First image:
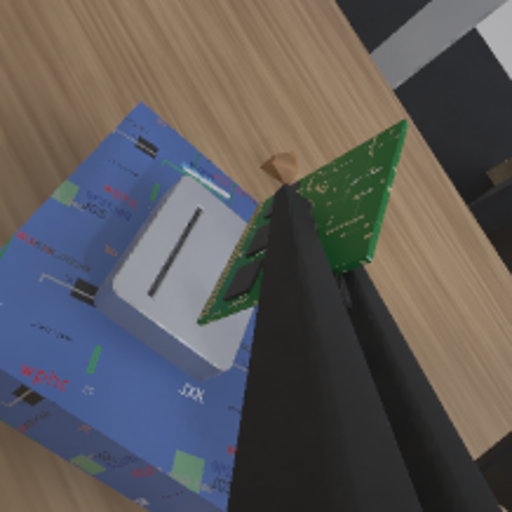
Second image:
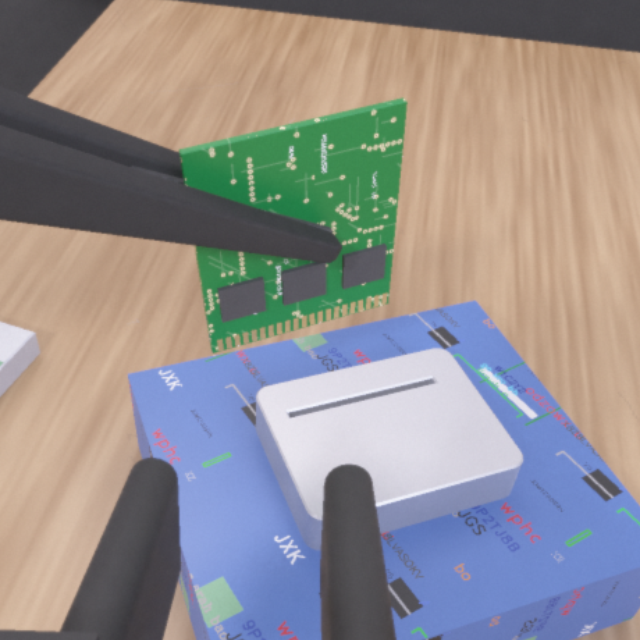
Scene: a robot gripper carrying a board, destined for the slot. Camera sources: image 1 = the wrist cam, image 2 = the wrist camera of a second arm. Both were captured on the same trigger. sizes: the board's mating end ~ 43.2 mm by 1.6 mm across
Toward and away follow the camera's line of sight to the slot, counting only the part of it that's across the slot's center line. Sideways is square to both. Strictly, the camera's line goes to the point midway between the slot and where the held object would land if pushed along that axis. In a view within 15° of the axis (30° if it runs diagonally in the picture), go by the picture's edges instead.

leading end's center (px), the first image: (231, 259)
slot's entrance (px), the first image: (178, 247)
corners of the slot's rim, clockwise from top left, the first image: (199, 205), (203, 209), (153, 297), (147, 293)
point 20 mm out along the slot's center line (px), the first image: (211, 220)
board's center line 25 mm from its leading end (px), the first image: (296, 227)
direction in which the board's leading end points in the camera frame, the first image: [-0.64, 0.36, 0.68]
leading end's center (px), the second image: (301, 326)
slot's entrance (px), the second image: (363, 396)
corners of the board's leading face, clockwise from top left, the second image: (212, 348), (384, 300), (387, 304), (214, 353)
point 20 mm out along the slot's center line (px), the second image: (371, 342)
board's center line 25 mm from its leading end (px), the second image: (299, 242)
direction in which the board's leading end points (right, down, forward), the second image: [0.03, 0.62, 0.79]
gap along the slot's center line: 36 mm
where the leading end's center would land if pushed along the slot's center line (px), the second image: (294, 428)
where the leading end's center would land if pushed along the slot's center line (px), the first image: (163, 306)

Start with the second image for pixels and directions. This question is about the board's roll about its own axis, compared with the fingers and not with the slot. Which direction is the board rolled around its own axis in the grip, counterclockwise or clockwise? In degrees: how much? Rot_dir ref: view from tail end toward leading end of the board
0 deg

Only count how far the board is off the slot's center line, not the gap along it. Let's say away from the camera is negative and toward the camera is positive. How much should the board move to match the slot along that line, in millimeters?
-15 mm

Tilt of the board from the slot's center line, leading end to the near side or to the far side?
far side

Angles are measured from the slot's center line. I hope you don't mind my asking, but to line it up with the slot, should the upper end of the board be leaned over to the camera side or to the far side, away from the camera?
Far side

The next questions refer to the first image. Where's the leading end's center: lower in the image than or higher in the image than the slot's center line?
lower

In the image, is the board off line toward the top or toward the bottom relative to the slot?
Toward the bottom

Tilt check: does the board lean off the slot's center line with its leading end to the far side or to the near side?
far side

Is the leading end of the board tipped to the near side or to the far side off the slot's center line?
far side
